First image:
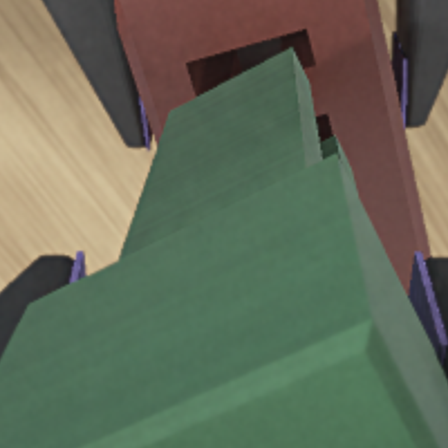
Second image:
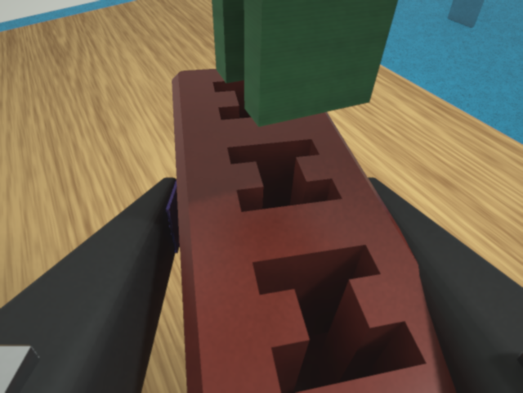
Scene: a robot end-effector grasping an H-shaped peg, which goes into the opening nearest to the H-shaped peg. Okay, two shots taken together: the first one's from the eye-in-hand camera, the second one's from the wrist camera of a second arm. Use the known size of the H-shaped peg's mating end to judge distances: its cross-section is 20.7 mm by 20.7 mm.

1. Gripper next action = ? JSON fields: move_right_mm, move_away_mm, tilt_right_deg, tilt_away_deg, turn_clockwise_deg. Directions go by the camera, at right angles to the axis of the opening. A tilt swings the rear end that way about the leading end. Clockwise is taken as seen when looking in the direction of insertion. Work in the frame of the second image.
{"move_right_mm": 0.0, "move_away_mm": 0.1, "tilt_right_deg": 0, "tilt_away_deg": 0, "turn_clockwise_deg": 12}
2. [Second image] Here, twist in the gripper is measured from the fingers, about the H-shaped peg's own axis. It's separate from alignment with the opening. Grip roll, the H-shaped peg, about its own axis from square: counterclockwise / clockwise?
Counterclockwise
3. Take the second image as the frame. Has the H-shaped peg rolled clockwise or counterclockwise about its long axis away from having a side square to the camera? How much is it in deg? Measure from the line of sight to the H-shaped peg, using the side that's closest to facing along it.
Counterclockwise, 29°
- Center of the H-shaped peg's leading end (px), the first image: (261, 140)
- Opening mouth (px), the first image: (262, 106)
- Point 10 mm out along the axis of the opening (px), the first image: (262, 121)
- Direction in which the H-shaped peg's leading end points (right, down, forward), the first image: [0.02, -0.45, 0.89]
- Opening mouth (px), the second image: (280, 171)
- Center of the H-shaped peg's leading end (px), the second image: (288, 85)
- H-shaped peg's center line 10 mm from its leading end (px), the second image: (293, 27)
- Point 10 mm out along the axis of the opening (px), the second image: (283, 134)
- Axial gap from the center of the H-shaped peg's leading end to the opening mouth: 20.7 mm
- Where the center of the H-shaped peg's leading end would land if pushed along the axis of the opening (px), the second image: (280, 171)
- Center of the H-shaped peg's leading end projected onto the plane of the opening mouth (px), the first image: (262, 105)
